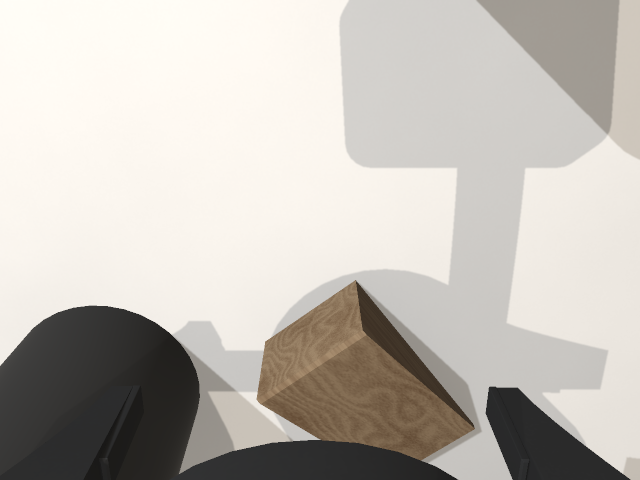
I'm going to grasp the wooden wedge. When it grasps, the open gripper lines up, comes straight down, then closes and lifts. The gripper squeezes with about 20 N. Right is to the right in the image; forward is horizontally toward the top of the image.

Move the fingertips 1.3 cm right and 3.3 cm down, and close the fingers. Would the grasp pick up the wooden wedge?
No.

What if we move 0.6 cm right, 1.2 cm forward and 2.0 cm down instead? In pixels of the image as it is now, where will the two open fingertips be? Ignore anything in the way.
(181, 317) and (495, 318)

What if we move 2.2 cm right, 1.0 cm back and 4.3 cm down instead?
(249, 342) and (516, 343)

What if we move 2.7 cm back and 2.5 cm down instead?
(174, 422) and (456, 423)

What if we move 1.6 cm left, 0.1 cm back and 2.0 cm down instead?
(107, 359) and (412, 360)

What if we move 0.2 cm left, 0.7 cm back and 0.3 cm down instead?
(142, 413) and (473, 414)
